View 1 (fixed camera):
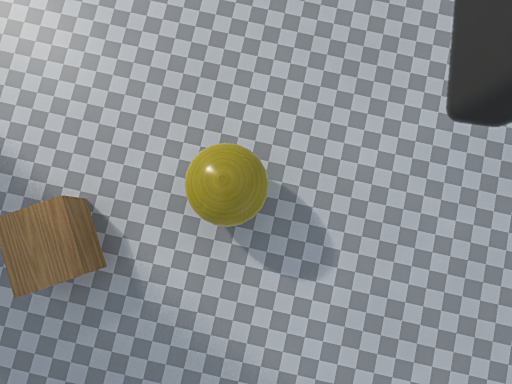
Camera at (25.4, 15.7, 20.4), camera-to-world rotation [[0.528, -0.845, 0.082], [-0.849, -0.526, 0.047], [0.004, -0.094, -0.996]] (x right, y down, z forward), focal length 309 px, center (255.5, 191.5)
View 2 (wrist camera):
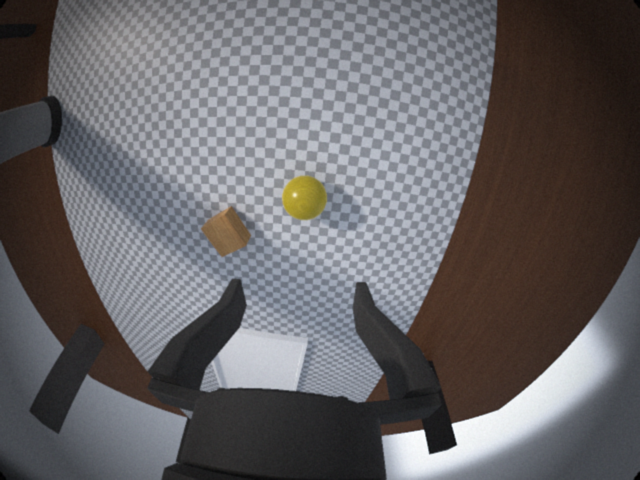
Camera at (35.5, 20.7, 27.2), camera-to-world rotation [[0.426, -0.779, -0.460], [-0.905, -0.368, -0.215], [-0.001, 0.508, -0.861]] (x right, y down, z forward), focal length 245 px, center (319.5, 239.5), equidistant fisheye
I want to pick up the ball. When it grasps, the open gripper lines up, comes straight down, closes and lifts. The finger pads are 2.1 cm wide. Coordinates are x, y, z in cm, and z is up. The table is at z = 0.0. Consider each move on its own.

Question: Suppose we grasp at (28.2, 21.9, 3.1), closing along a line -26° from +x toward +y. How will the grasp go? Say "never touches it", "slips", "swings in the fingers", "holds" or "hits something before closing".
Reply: never touches it

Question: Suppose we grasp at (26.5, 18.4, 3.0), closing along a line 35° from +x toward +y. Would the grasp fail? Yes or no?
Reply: No

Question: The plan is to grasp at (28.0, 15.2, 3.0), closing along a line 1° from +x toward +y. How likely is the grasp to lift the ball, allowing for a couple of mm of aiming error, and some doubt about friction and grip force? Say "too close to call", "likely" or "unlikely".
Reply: unlikely

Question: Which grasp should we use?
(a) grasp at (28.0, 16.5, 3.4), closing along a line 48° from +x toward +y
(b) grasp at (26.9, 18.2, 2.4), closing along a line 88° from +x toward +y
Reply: (b)

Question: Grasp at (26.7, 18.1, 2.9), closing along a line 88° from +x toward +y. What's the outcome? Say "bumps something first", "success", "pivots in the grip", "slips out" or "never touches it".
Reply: success

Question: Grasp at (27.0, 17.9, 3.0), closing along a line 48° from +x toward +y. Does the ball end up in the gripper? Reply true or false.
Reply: true

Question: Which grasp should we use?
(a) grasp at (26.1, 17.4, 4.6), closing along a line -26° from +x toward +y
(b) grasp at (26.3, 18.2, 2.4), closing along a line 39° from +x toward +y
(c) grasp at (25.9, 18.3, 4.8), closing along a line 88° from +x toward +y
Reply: (b)
